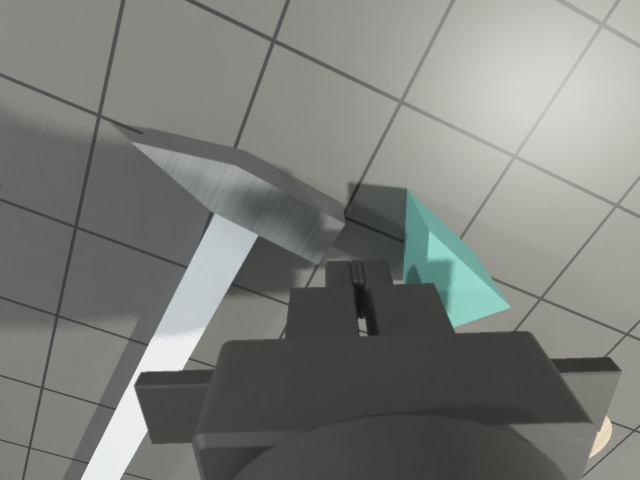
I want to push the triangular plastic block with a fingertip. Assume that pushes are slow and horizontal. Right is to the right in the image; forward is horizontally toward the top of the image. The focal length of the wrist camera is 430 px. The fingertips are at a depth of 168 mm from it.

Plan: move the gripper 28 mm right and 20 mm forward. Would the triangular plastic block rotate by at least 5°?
Yes

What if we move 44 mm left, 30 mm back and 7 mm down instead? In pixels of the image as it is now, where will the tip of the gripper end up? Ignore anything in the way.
[252, 328]
